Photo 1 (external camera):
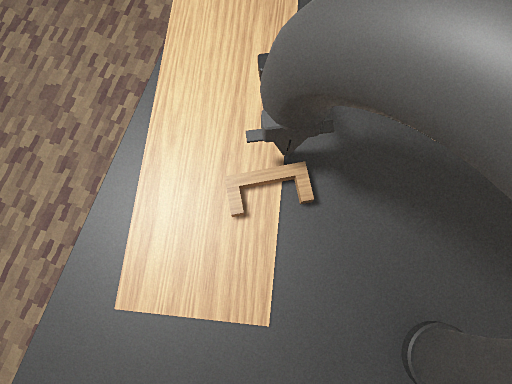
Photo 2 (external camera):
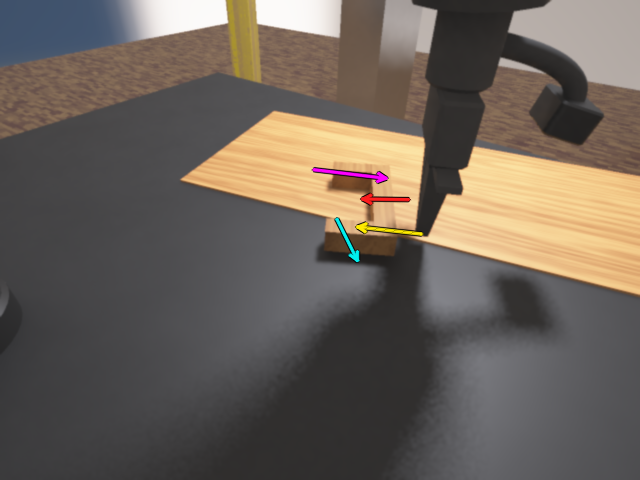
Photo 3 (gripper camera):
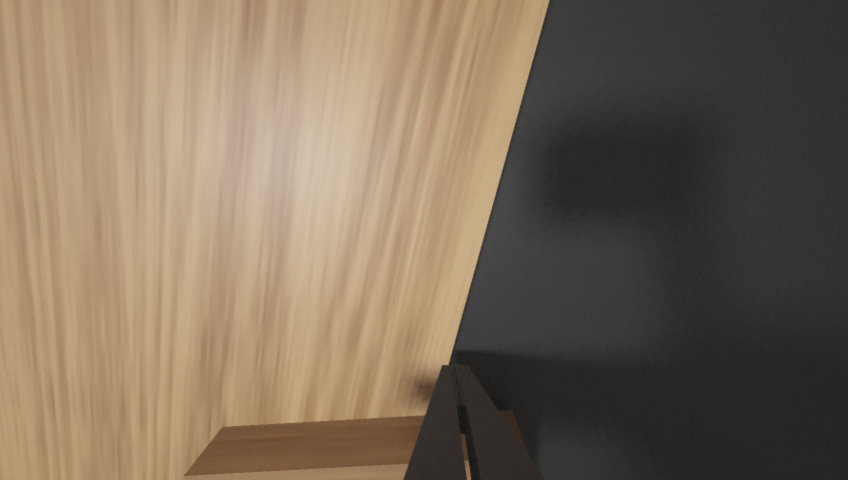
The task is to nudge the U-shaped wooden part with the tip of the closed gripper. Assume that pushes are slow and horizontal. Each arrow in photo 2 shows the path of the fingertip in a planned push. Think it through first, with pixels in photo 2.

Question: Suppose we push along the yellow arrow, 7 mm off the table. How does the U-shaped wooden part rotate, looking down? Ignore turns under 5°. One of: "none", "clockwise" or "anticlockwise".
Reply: Center of mass: [369, 203]
Path: [421, 233] to [357, 226]
Looking along the push, its line passes 34 mm left of the center of mass.
Pushing on the left turns it clockwise.
Answer: clockwise
